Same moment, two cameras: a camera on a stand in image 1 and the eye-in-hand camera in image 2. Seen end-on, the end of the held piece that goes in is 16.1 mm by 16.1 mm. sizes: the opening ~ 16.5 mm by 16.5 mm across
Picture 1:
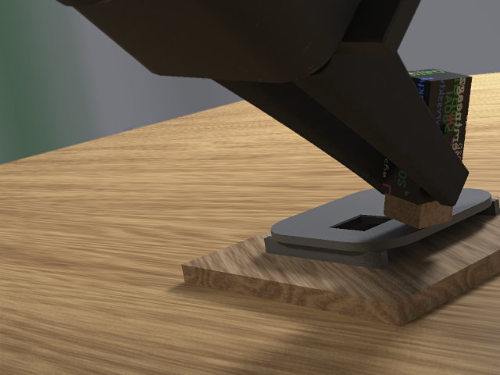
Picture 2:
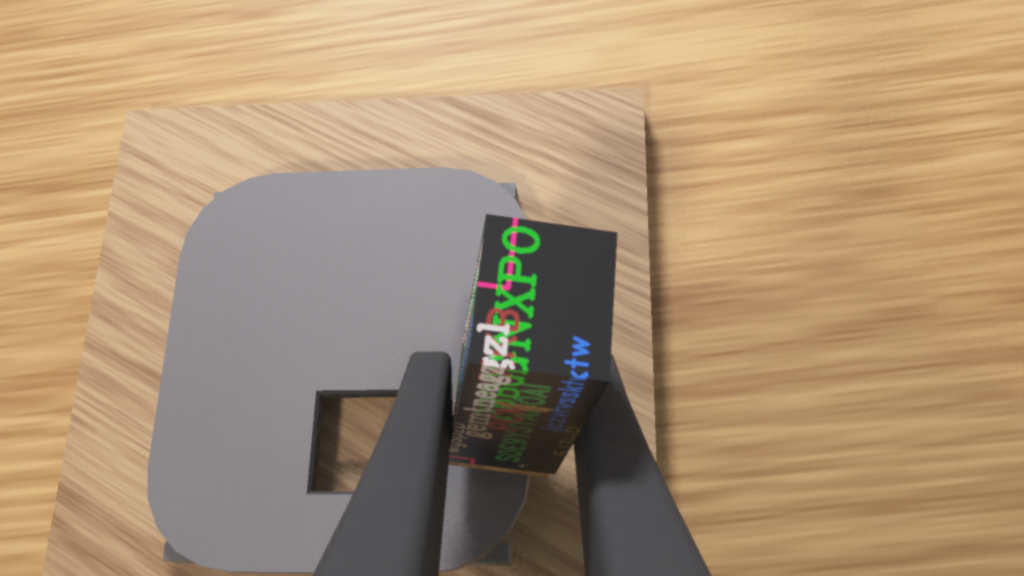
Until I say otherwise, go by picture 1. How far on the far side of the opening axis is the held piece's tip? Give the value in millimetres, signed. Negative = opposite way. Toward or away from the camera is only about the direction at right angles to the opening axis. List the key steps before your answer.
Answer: Picture 1: tip at (417, 218), opening at (362, 222)
Picture 2: tip at (501, 423), opening at (362, 441)
Let g be the gap along the axis, d the offset away from picture 1's camera, and s the offset to the right in picture 1
s ≈ 18.9 mm
In picture 1 it looks -1.2 mm out along the axis: 0.97 g + 0.25 d - 0.01 s = -1.2
In picture 2 it looks -15.1 mm out along the axis: 0.33 g + 0.93 d - 0.15 s = -15.1
Solving: g = 2.6 mm, d = -14.1 mm
=> -14.1
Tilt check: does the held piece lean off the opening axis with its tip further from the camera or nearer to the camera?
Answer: further
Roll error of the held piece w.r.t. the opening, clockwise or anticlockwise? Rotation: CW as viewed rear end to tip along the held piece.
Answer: clockwise
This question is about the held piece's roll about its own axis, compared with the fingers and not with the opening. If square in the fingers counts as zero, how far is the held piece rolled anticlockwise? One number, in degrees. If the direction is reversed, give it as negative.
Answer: -5
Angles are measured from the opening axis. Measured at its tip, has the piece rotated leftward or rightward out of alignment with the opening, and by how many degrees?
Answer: Leftward, 13°
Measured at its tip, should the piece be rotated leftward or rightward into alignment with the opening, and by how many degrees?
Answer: Rightward, 13°
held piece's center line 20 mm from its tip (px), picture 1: (423, 161)
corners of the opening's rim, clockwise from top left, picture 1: (330, 227), (360, 214), (394, 217), (364, 230)
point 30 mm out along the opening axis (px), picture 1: (350, 140)
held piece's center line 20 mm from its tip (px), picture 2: (516, 380)
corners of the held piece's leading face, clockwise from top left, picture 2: (460, 373), (551, 385), (544, 475), (449, 463)
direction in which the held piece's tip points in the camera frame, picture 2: [-0.12, 0.43, 0.89]
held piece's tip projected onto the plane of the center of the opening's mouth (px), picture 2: (503, 427)
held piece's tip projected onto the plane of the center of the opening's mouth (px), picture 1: (418, 225)
